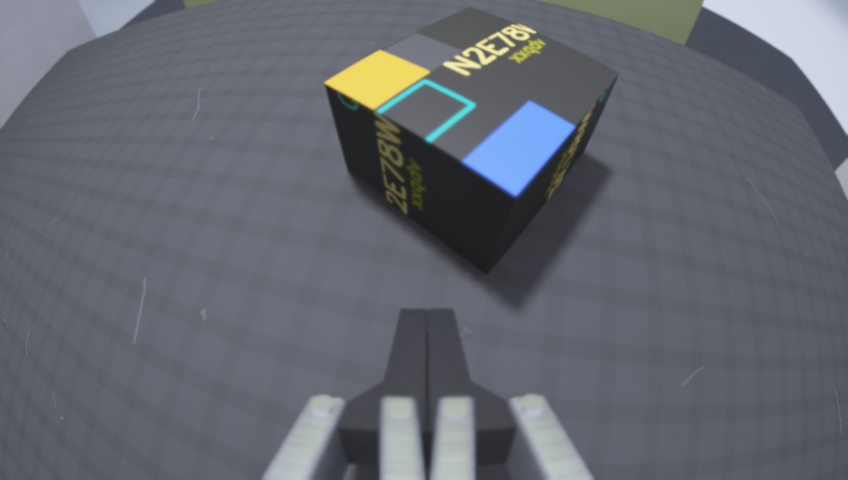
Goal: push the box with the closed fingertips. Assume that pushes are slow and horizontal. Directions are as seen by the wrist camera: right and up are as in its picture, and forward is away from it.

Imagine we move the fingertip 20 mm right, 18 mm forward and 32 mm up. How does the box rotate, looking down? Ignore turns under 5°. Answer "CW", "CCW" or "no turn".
CCW
